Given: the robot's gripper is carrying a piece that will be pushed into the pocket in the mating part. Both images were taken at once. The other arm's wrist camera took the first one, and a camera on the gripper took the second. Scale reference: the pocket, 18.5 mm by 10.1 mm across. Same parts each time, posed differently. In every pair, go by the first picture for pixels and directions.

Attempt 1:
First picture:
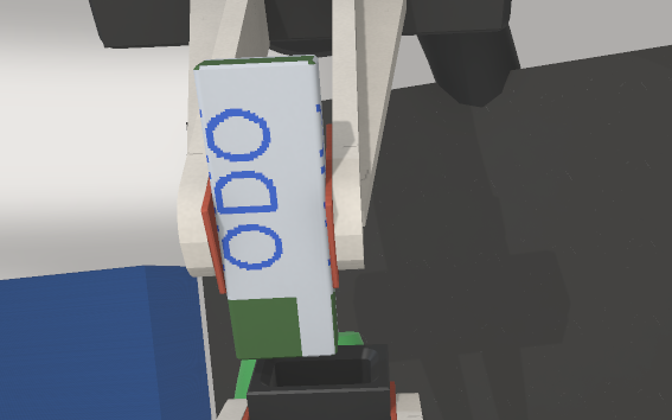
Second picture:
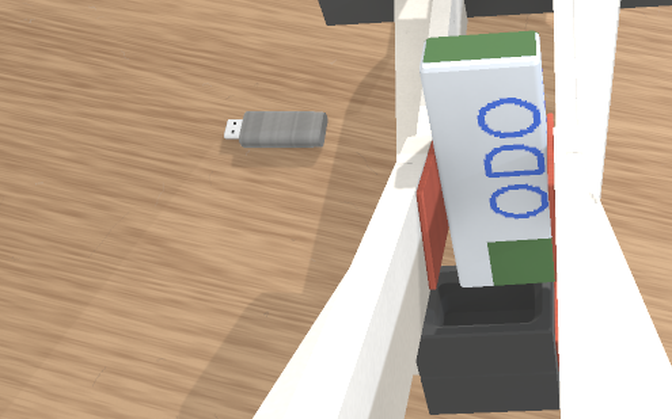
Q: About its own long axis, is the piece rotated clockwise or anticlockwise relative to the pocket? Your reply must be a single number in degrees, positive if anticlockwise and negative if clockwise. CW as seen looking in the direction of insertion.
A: 2
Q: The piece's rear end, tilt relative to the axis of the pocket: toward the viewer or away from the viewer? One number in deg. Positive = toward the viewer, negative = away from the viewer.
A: -1
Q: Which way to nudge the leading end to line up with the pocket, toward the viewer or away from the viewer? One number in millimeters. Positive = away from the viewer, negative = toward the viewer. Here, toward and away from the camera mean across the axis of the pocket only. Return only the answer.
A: 1.4
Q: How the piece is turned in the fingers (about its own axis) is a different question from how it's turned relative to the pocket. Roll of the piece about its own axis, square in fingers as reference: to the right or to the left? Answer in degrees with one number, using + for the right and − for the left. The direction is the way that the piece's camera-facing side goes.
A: 0
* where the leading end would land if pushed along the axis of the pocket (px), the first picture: x=291, y=373
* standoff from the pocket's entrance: 5.5 mm

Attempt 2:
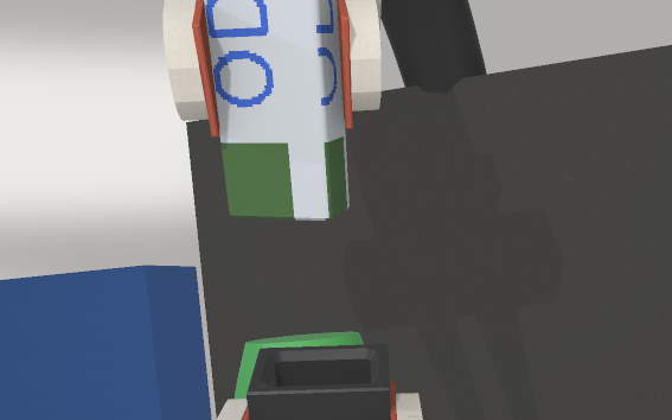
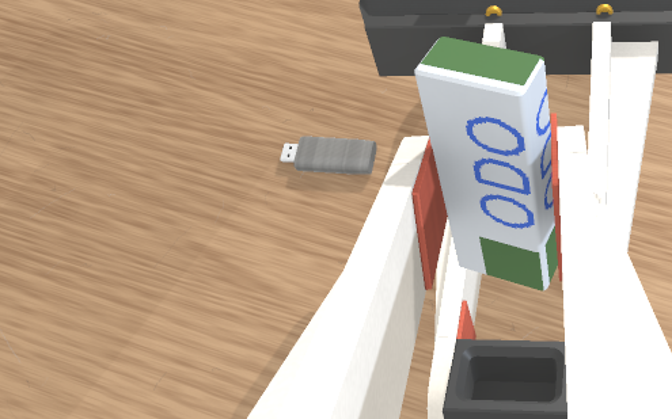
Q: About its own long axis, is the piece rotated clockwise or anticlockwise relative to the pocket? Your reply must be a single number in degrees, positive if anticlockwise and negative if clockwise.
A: -17
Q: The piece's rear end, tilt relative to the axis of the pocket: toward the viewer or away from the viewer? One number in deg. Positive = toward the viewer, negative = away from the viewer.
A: -5
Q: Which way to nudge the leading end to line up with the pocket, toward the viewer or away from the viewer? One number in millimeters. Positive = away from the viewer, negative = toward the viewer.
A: 2.8
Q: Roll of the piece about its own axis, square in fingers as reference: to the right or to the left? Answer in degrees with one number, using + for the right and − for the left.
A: -23
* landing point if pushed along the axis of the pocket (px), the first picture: x=305, y=375
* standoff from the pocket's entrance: 30.4 mm

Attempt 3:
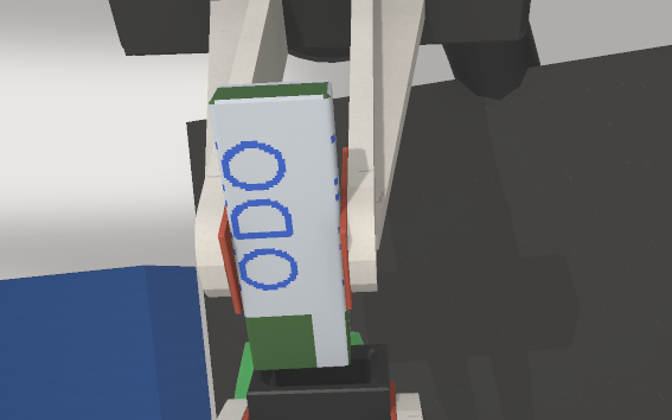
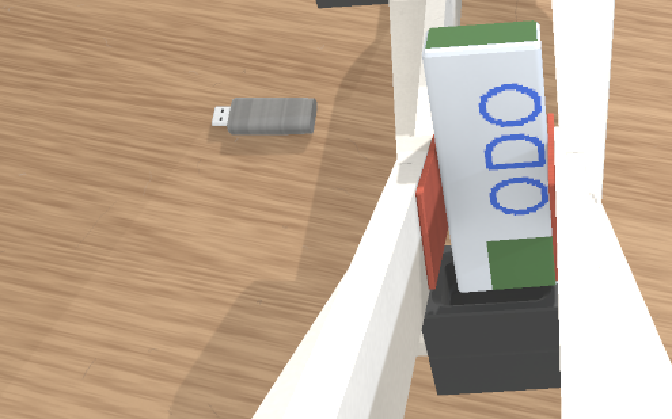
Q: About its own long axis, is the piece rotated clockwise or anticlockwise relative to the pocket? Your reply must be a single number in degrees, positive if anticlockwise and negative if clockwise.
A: 1
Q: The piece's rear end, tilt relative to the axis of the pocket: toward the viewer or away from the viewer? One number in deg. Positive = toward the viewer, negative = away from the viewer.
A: 5
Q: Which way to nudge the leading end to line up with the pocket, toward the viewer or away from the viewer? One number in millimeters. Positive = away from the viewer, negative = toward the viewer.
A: -1.5
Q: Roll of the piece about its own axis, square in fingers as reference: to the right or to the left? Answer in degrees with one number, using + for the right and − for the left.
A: 1
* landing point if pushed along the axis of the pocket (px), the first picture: x=304, y=364
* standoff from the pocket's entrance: 1.8 mm

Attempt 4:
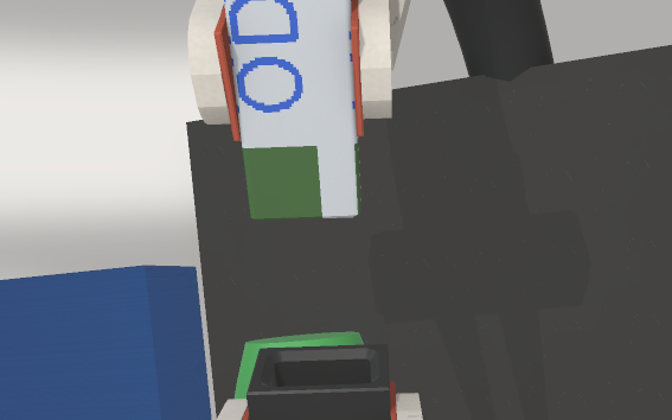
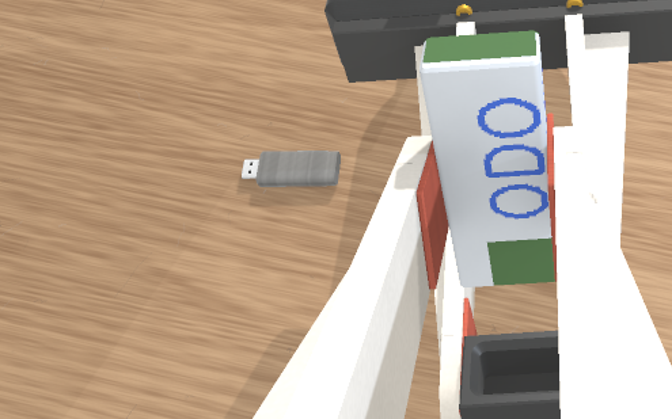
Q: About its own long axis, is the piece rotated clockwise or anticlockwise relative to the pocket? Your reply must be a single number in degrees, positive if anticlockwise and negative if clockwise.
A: 0
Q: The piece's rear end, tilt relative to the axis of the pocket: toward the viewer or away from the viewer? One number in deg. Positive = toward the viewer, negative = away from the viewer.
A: 0
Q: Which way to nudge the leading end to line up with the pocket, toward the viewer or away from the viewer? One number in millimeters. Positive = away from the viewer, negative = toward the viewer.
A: 0.0
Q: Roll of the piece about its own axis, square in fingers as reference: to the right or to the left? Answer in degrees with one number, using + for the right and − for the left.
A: 0
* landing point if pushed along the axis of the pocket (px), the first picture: x=320, y=366
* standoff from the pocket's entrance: 29.7 mm
